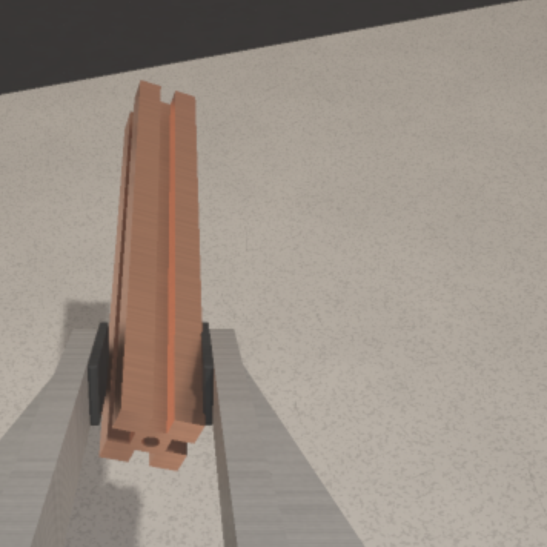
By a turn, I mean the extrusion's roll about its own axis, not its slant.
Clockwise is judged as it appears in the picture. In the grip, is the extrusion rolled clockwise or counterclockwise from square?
clockwise
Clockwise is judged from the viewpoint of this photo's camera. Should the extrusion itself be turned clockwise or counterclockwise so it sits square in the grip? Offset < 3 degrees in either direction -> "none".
counterclockwise
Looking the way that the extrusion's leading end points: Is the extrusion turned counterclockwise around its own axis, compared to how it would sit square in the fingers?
no
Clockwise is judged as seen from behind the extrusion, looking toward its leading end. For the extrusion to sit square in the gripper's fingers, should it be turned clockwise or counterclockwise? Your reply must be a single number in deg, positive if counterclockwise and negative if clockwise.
19
